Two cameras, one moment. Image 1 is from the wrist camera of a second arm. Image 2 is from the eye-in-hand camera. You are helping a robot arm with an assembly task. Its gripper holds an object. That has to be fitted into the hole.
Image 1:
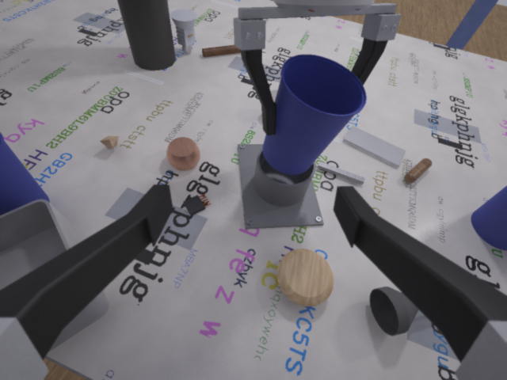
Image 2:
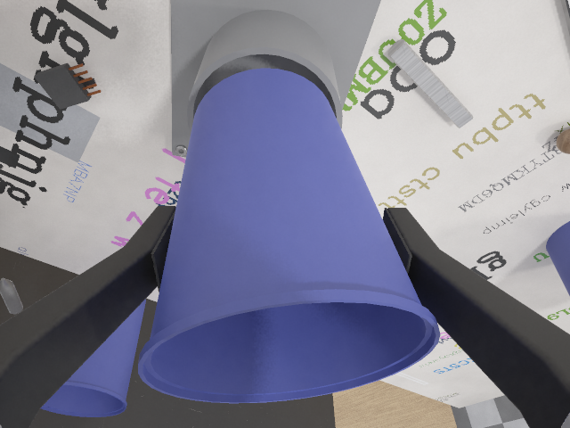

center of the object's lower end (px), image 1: [287, 153]
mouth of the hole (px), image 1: [286, 161]
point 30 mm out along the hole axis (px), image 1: [292, 142]
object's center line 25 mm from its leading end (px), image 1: [295, 137]
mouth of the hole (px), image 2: [265, 125]
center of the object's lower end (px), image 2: [264, 133]
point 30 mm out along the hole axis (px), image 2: [262, 171]
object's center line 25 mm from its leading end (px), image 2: [269, 179]
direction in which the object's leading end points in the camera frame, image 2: [-0.11, -0.78, 0.62]
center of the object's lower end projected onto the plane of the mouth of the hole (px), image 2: [265, 118]
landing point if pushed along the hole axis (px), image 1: [285, 159]
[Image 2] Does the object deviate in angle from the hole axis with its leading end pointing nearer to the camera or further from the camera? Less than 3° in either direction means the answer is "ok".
nearer
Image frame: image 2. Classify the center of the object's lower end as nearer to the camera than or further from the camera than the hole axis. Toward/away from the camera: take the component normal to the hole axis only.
nearer
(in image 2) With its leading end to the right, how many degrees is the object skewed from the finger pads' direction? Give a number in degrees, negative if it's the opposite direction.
-6.4
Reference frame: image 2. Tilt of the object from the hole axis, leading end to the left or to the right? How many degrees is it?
6.8° left
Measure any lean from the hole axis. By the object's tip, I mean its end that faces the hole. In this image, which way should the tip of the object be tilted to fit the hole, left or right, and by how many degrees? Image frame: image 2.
Right, 6.8 degrees
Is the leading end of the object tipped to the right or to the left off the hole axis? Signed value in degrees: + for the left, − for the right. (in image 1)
8.4
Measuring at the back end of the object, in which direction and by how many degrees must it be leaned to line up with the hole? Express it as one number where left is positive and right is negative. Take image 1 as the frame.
+8.4°
